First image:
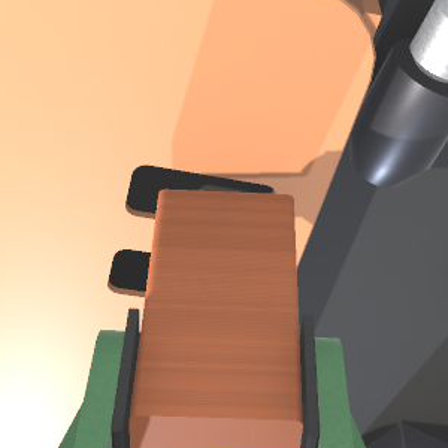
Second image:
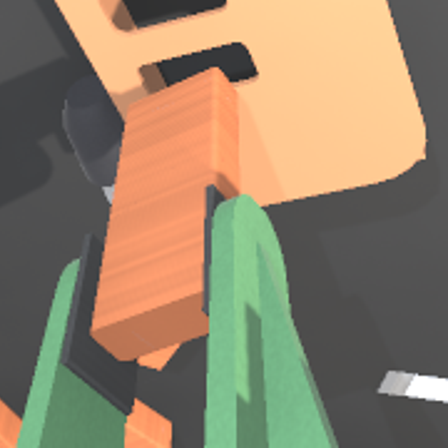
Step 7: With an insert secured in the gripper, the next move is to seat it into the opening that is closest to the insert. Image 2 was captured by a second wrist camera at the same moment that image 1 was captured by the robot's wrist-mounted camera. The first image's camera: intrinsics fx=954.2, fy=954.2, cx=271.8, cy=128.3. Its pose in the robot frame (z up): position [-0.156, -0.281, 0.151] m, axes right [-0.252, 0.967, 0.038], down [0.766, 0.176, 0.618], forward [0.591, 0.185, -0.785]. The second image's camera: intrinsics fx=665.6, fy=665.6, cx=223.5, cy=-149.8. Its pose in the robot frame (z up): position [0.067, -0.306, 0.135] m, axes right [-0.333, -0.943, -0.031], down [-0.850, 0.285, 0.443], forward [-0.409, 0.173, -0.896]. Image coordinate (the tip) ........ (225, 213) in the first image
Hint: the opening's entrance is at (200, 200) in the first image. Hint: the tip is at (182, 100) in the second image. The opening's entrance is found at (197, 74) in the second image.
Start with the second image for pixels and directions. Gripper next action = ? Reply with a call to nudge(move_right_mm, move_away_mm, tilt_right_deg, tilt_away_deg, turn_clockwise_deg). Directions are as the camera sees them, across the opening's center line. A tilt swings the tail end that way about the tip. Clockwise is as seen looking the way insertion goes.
nudge(2.9, -3.9, -2, 1, 11)

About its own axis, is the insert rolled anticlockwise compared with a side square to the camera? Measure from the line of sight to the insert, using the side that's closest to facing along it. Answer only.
yes
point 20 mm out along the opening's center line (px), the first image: (198, 280)
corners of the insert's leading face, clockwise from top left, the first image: (158, 188), (294, 194), (290, 236), (158, 230)
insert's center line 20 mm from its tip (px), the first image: (222, 295)
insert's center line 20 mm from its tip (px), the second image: (176, 178)
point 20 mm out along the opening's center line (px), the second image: (191, 146)
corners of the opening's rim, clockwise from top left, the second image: (133, 67), (244, 39), (262, 80), (154, 106)
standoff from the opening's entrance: 4.7 mm
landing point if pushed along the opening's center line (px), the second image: (184, 85)
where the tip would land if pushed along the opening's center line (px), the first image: (225, 195)

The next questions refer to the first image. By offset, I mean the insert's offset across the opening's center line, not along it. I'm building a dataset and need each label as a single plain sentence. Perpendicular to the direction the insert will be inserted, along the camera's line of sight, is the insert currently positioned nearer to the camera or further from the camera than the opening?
It is positioned nearer to the camera.

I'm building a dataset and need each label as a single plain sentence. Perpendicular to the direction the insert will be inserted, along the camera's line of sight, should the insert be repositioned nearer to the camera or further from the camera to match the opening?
It should be repositioned further from the camera.

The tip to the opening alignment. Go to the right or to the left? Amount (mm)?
left, 4.6 mm

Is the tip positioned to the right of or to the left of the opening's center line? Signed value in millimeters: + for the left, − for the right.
-4.6
